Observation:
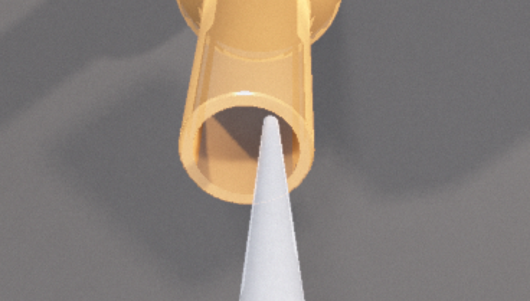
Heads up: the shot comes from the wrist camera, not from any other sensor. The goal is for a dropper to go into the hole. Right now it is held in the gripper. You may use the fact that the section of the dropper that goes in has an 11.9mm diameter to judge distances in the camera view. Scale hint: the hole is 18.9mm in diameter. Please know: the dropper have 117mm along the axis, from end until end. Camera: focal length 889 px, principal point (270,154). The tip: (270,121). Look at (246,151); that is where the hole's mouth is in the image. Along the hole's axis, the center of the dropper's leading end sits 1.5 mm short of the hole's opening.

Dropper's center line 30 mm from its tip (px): (271,259)
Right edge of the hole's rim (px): (299,154)
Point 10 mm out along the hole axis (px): (243,185)
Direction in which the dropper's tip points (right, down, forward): [0.00, -0.70, 0.71]
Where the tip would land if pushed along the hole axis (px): (270,116)
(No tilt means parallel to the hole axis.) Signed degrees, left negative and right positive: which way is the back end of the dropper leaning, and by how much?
+2°
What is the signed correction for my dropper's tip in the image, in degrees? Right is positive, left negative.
2°
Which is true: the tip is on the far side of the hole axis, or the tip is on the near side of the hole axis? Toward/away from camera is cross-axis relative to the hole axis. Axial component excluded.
Near side
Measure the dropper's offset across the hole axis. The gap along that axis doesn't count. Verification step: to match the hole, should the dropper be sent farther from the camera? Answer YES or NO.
YES
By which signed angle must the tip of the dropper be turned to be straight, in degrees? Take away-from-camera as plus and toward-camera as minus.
+10°
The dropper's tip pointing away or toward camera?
toward
